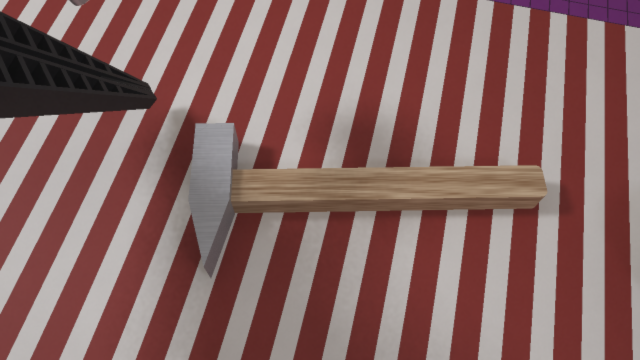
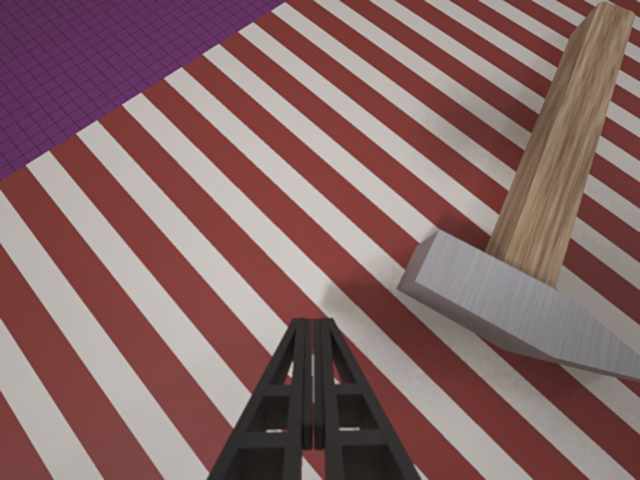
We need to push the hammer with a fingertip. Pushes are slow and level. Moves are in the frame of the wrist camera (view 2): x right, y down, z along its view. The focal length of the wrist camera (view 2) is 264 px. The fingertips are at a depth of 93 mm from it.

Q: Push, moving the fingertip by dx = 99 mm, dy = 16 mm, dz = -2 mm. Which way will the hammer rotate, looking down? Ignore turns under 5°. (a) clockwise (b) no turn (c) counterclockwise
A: b

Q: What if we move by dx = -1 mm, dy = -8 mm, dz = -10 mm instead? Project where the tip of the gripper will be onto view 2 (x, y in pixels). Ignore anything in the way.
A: (307, 312)

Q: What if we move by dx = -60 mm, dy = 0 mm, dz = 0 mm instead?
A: (142, 328)

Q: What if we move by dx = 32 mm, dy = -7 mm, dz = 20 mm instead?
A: (388, 295)
